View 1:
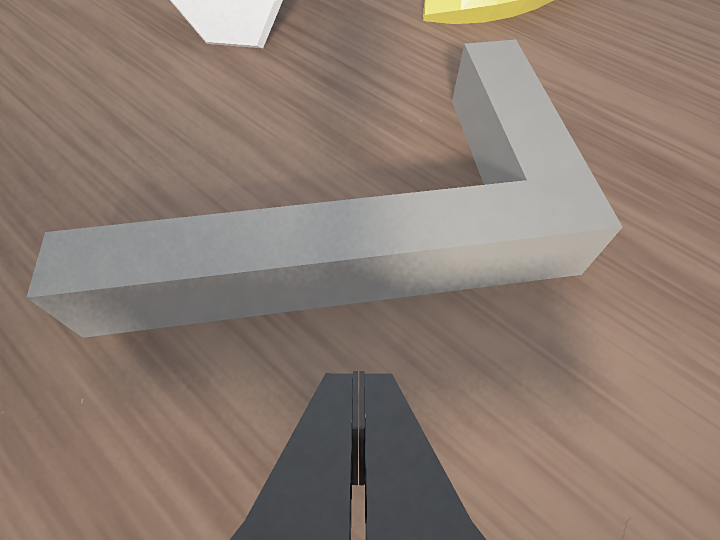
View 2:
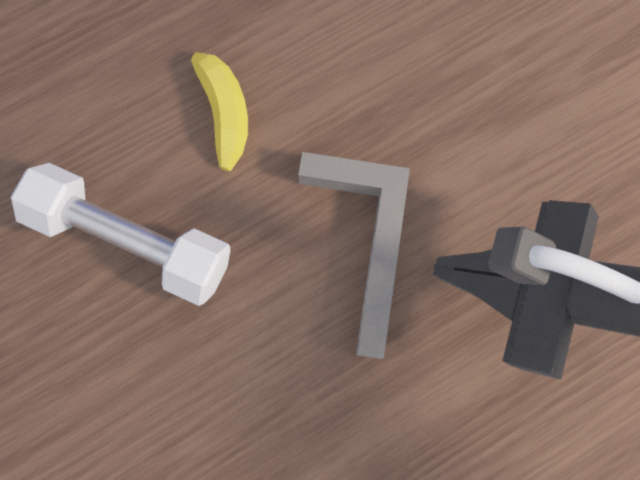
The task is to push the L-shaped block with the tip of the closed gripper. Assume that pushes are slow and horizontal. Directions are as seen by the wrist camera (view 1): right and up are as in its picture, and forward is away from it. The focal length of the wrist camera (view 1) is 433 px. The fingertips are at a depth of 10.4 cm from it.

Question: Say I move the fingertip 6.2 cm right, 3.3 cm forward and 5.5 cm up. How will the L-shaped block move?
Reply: It slides, and turns counterclockwise by about 10° (seen from above).

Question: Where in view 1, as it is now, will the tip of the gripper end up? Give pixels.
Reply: (554, 193)

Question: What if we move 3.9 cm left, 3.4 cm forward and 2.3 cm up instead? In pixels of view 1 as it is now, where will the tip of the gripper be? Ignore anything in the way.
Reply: (235, 294)
